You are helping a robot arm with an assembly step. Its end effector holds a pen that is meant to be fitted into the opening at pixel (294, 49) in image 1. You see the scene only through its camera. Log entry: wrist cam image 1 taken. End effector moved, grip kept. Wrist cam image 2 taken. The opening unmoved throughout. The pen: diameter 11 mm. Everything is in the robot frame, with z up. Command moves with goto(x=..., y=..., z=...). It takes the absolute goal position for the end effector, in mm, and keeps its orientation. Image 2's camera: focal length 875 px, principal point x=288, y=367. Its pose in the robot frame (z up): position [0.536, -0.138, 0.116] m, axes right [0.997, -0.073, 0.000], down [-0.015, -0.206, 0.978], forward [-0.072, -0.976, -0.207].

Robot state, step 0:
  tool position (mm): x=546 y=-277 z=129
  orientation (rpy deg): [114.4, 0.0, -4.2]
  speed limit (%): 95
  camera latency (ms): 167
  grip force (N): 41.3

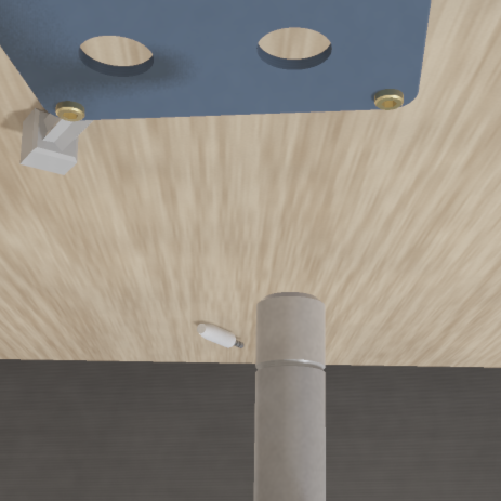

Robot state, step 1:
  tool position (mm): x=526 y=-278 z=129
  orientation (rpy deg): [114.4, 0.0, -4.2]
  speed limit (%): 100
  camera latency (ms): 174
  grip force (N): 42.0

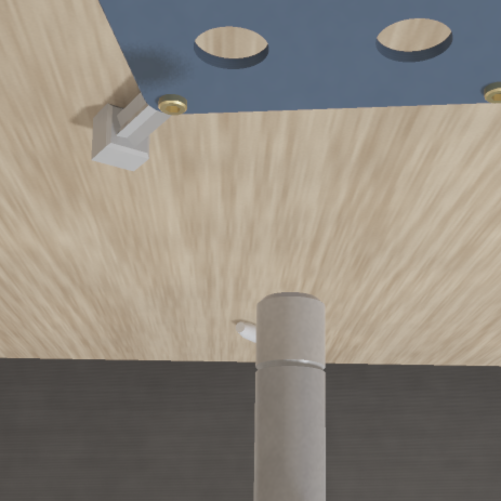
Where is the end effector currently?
x=526 y=-278 z=129
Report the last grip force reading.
42.0 N
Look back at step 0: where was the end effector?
x=546 y=-277 z=129
